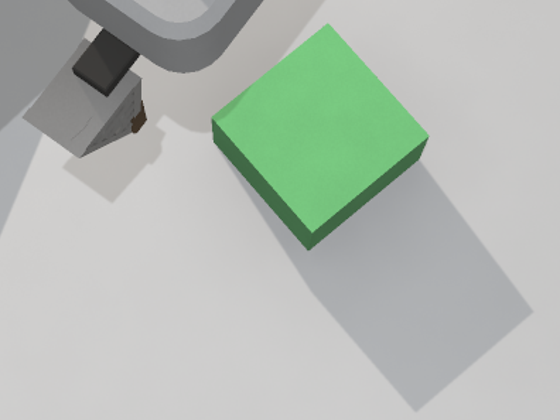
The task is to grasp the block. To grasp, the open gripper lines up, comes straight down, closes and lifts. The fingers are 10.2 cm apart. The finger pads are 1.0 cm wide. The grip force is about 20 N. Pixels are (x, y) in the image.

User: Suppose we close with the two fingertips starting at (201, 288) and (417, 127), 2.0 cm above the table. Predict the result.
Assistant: It's held firmly, and lifts cleanly.
